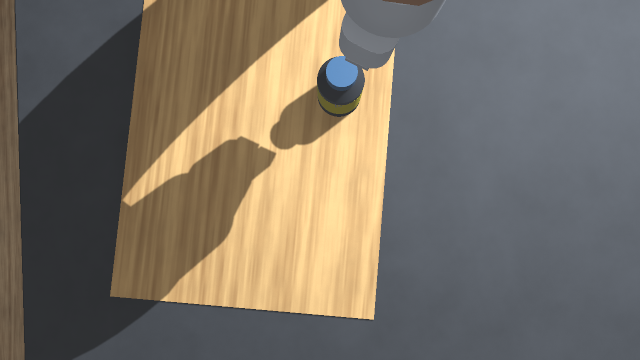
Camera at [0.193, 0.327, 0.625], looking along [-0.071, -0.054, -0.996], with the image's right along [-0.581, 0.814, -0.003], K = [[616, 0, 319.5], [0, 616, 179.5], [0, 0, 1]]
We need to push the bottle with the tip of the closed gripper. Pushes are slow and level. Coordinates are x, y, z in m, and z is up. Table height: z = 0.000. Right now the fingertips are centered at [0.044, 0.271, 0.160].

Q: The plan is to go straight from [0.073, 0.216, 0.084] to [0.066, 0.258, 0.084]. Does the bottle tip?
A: Yes.
